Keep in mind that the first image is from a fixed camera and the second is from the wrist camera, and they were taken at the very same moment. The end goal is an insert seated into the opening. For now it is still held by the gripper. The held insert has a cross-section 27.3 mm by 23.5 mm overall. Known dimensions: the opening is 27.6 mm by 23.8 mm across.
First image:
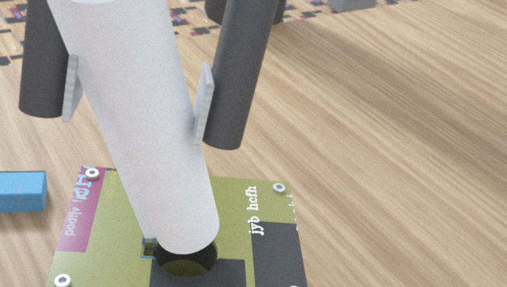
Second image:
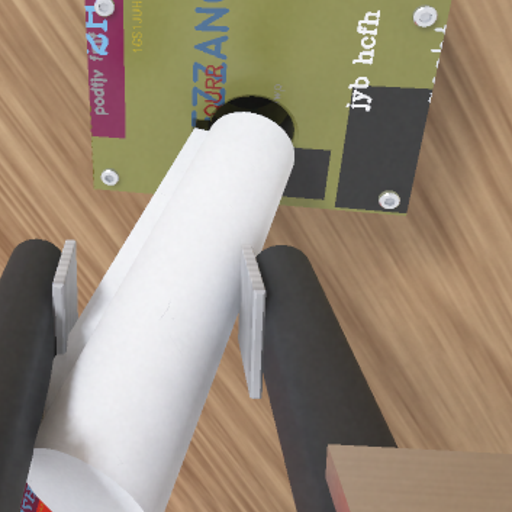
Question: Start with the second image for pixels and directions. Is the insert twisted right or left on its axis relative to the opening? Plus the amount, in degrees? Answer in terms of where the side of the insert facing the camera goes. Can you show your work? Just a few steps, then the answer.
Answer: Across its tip, its midline runs from (201, 138) to (302, 160)
Matched to the opening, that would run from (201, 138) to (302, 160)
So it's rolled about 0°
So: 0°

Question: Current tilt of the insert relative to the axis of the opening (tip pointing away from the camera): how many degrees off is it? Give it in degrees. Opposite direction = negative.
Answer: -4

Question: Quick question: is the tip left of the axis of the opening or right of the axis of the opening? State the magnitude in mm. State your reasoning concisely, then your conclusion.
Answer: Tip at (250, 149), opening at (251, 134)
Gap along the axis ≈ 10.5 mm
Pushed straight in, it lands at (249, 129)
Its miss has a component of 1.6 px left
Scale that way ≈ 3.64 px/mm
Offset = 1.6 / 3.64 = 0.4 mm
So: left, 0.4 mm

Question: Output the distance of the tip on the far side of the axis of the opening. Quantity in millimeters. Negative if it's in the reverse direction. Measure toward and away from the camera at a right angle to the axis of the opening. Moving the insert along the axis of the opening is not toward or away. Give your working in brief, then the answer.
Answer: The second image: tip at (250, 149), opening at (251, 134)
The first image: tip at (187, 227), opening at (186, 249)
Let g be the gap along the axis, d the offset away from the second image's camera, and s the offset to the right in the second image
s ≈ -0.4 mm
In the second image it looks 3.8 mm out along the axis: 0.5 g + 0.86 d = 3.8
In the first image it looks 8.1 mm out along the axis: 0.65 g - 0.75 d + 0.11 s = 8.1
Solving: g = 10.6 mm, d = -1.7 mm
So: -1.7

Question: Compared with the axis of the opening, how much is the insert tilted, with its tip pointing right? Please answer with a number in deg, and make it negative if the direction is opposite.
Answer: 16
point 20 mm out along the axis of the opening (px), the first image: (191, 211)
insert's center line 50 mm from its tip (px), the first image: (156, 125)
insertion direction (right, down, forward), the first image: [-0.15, 0.79, 0.59]
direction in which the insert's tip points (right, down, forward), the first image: [0.11, 0.72, 0.68]
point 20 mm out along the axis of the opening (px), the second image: (252, 174)
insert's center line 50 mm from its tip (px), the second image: (186, 283)
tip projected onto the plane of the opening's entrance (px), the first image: (185, 246)
